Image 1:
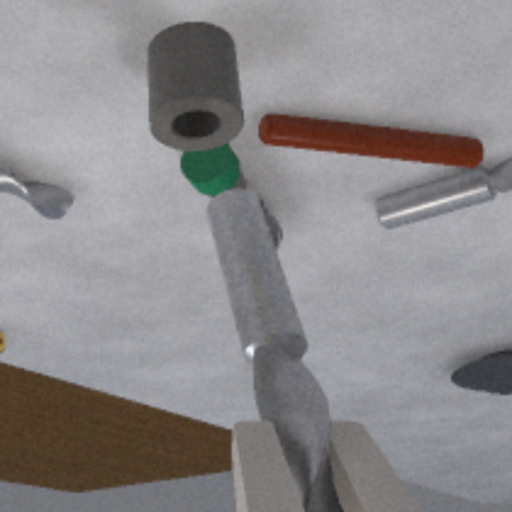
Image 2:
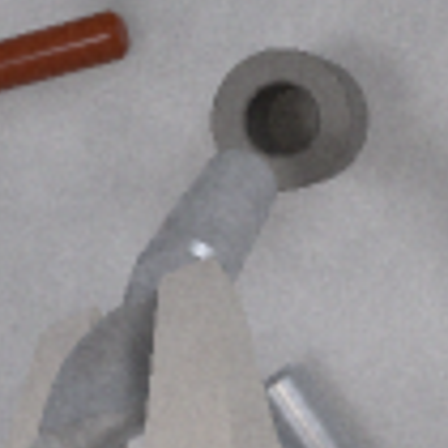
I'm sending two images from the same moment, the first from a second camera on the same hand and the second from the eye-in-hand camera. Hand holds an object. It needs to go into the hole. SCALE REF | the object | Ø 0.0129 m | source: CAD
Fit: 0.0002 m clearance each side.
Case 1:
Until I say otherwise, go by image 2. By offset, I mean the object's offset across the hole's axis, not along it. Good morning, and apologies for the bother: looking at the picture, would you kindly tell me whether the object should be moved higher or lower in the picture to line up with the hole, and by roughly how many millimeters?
Higher, by 11 mm
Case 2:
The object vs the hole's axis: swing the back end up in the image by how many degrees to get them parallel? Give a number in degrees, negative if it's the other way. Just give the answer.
+16
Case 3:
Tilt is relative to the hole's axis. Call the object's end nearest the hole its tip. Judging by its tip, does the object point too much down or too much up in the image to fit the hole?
up
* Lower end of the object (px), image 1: (231, 204)
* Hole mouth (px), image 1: (196, 126)
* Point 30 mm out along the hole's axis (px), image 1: (204, 224)
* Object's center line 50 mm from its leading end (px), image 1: (289, 396)
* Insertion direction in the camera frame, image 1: [0.00, -0.83, 0.56]
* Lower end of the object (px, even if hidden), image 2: (238, 186)
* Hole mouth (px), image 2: (280, 119)
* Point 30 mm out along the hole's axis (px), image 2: (246, 119)
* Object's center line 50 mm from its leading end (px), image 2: (162, 311)
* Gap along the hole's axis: 29 mm
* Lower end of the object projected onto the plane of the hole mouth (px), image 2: (272, 178)
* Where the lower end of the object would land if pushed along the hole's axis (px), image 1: (221, 106)
